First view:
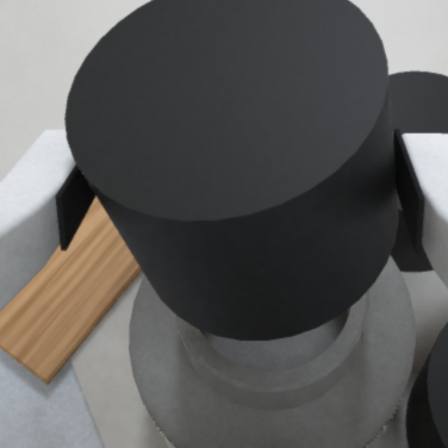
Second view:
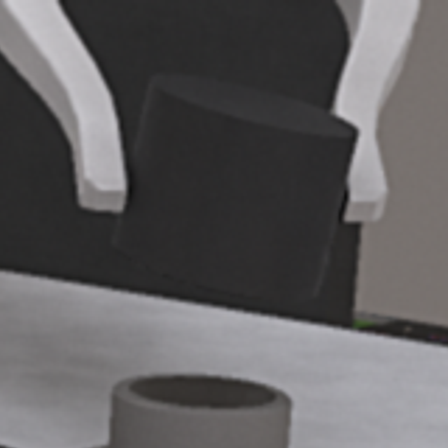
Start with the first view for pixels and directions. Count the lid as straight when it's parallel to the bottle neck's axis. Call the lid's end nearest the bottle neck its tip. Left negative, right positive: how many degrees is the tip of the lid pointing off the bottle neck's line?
9°

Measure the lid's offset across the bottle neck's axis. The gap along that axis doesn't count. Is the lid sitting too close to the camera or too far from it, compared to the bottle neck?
Too far

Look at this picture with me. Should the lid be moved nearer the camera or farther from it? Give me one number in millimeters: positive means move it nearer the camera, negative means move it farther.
+2.2 mm

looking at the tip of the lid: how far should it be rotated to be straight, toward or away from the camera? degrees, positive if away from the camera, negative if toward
+6°

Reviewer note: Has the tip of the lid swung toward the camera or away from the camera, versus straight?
The tip has swung 6° toward the camera.

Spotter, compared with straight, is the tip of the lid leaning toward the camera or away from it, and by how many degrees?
Toward the camera, 6°
